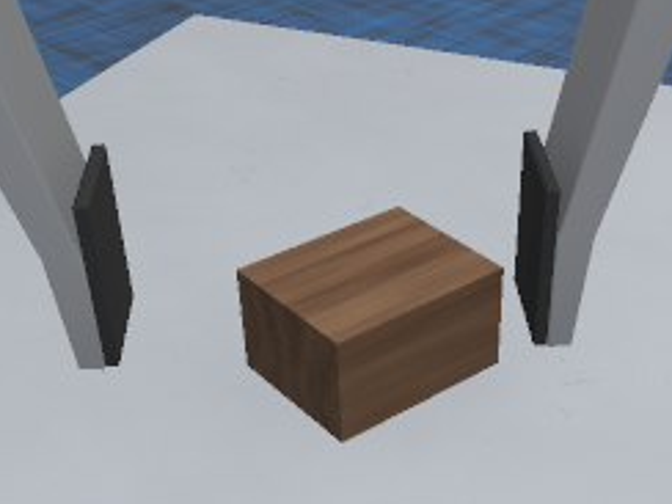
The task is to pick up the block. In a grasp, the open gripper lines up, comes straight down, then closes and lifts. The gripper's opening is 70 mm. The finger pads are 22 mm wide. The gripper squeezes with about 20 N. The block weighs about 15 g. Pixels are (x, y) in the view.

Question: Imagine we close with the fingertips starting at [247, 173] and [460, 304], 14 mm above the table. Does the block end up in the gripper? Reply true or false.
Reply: false
